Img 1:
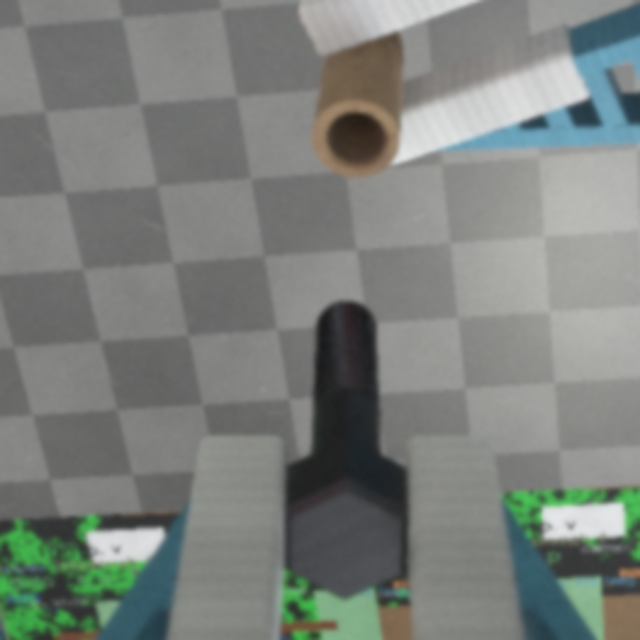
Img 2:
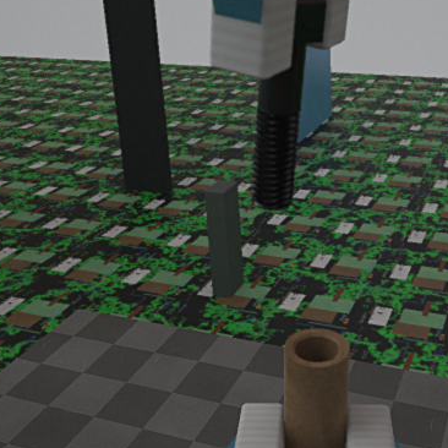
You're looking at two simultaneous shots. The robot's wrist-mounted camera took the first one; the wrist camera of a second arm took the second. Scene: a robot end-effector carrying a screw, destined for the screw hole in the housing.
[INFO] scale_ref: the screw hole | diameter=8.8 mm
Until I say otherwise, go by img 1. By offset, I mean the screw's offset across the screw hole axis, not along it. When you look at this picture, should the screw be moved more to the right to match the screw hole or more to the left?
left
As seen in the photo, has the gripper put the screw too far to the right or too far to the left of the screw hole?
It has put it too far to the right.
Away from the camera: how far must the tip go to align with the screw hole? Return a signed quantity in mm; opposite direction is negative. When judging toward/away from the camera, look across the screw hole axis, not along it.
-9.8
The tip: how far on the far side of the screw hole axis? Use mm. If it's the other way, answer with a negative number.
9.8
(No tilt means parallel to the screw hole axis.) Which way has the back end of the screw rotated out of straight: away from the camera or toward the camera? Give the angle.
Toward the camera, 7°
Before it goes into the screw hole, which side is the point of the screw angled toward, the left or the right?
It's angled toward the left.
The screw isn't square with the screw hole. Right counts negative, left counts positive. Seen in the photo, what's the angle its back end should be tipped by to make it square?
3°
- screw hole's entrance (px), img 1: (355, 139)
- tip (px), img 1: (346, 326)
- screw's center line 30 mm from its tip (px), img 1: (346, 482)
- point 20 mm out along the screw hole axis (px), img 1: (348, 219)
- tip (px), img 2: (271, 201)
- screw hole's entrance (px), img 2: (317, 346)
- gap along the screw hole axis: 29.2 mm
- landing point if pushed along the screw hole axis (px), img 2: (272, 334)
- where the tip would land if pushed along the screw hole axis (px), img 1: (357, 197)
